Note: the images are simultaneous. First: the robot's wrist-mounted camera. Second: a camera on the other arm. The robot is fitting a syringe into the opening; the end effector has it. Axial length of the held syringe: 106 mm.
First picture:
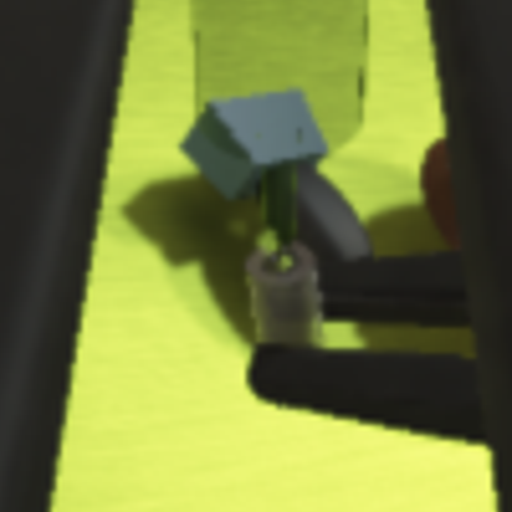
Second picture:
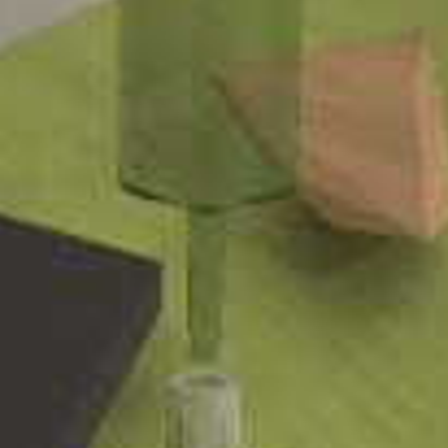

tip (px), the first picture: (277, 244)
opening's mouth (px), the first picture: (280, 262)
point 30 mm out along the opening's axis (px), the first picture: (253, 74)
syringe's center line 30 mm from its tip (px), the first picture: (280, 55)
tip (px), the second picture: (204, 356)
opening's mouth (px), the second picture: (203, 381)
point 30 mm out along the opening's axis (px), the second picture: (208, 132)
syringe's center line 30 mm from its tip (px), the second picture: (208, 109)
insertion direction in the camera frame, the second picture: [-0.01, 0.95, 0.32]
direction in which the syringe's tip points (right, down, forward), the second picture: [-0.01, 0.90, 0.43]
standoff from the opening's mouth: 3.1 mm
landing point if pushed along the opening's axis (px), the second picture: (203, 381)
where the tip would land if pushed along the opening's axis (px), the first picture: (280, 261)

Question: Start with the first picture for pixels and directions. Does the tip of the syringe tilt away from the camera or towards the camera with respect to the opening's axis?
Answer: away

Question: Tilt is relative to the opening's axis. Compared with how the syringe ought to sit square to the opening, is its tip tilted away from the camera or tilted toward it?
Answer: Away from the camera

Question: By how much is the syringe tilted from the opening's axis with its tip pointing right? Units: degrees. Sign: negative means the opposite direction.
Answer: -6

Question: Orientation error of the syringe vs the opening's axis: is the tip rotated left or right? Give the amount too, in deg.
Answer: left, 6°

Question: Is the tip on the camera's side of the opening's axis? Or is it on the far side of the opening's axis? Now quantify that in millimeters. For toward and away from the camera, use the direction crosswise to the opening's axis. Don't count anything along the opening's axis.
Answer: 0.0 mm
